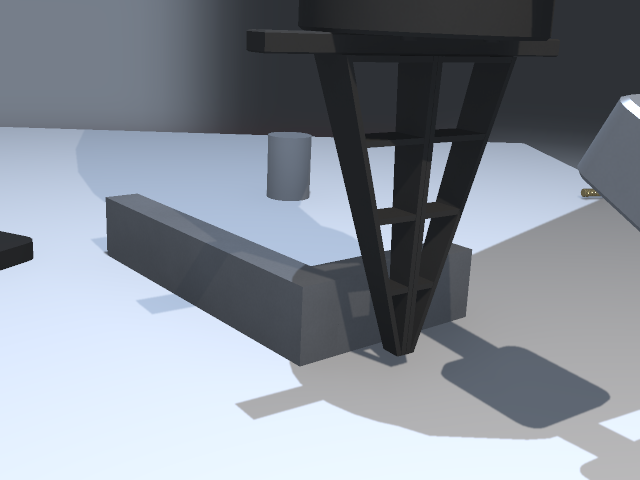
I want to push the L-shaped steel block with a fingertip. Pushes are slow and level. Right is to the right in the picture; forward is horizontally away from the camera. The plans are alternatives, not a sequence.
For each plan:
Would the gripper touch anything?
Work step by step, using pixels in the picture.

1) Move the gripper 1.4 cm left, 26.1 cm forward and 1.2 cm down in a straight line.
Path of the gripper's tip: (398, 350) to (339, 208)
Height above the table: 0.6 cm to -0.7 cm
After 1.6 cm, a finger hits the L-shaped steel block at (364, 273).
Answer: Yes.

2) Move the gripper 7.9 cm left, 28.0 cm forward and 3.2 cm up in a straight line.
Path of the gripper's tip: (398, 350) to (245, 134)
Height above the table: 0.6 cm to 3.7 cm
After 1.5 cm, a finger hits the L-shaped steel block at (357, 274).
Answer: Yes.
